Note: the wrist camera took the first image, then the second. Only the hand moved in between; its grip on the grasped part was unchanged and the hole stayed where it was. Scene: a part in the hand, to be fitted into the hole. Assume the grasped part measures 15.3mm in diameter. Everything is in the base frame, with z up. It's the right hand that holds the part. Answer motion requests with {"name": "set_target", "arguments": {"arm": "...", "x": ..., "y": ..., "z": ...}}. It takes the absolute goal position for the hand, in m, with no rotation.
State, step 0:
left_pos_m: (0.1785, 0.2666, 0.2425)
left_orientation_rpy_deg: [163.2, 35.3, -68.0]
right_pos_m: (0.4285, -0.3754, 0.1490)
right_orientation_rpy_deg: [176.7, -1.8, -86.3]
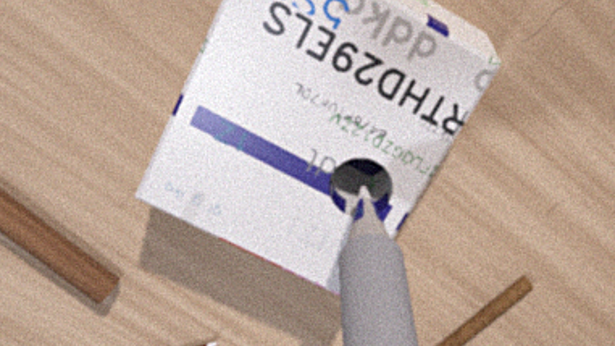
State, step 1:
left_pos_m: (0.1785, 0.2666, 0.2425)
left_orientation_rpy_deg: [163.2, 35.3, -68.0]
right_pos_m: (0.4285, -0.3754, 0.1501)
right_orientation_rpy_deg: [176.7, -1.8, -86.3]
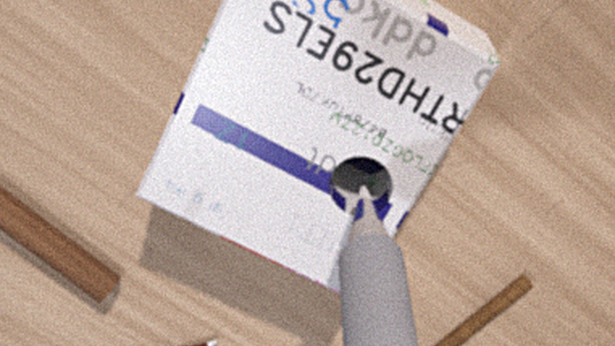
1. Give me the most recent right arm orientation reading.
[176.7, -1.8, -86.3]
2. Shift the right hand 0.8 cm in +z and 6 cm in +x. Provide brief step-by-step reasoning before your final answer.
Now at (0.4285, -0.3754, 0.1501)
Move by (0.0600, 0.0000, 0.0080)
x: 0.4285 + 0.0600 = 0.4885
y: -0.3754 + 0.0000 = -0.3754
z: 0.1501 + 0.0080 = 0.1581
Answer: {"name": "set_target", "arguments": {"arm": "right", "x": 0.4885, "y": -0.3754, "z": 0.1581}}
